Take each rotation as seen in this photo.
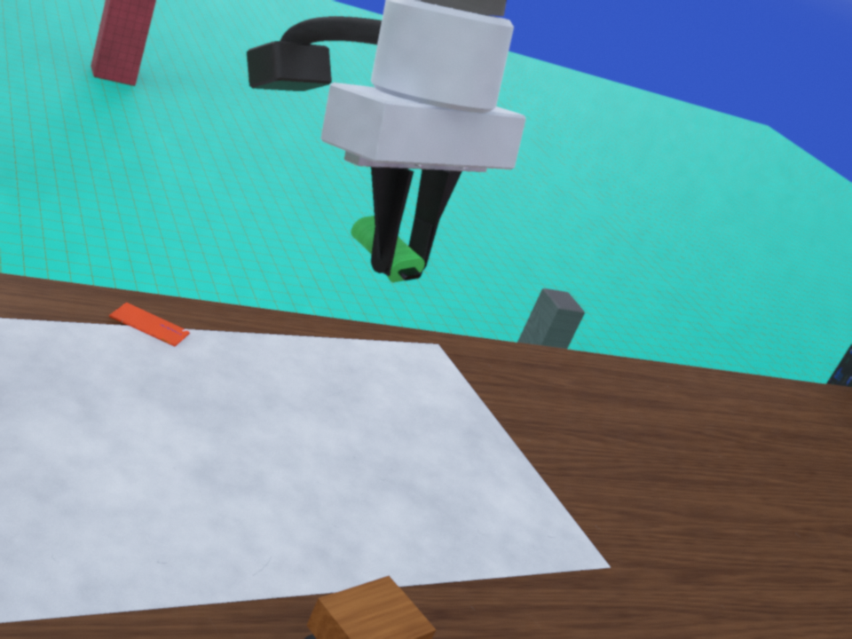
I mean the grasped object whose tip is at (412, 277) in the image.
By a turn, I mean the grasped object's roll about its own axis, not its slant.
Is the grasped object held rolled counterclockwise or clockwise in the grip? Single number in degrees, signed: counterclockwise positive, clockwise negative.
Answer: +8.9

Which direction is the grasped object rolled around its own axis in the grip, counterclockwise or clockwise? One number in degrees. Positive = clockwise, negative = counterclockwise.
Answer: -8.9
